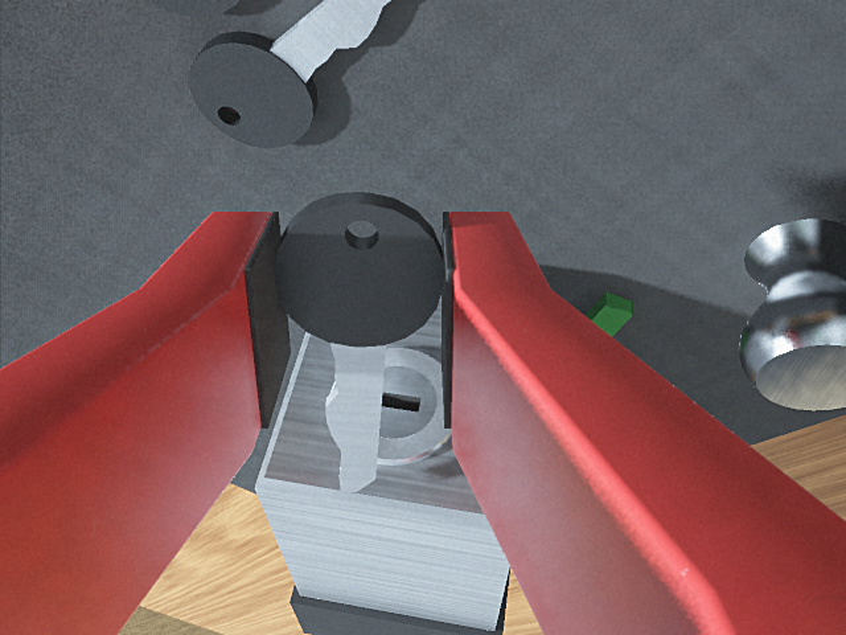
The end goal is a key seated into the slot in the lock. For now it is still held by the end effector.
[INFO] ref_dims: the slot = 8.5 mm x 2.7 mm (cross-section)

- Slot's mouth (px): [394, 401]
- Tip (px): [348, 486]
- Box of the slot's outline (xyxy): [367, 390, 421, 412]
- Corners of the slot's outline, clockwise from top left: [371, 390], [421, 398], [418, 412], [367, 404]
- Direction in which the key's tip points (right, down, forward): [-0.09, 0.81, 0.57]
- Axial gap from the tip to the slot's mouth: 0.19 cm
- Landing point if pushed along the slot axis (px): [349, 492]
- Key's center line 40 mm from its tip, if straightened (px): [319, 334]

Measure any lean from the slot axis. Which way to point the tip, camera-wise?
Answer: Away from the camera.

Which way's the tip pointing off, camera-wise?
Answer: Toward the camera.

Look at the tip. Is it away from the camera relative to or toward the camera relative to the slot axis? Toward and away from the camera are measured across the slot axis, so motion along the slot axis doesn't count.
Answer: Toward

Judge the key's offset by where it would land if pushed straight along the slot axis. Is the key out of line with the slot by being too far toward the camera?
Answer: Yes

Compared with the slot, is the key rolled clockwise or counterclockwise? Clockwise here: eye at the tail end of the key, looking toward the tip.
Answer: Counterclockwise

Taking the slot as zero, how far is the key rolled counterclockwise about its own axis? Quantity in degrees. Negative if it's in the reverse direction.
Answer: 10.7
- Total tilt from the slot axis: 19.2°
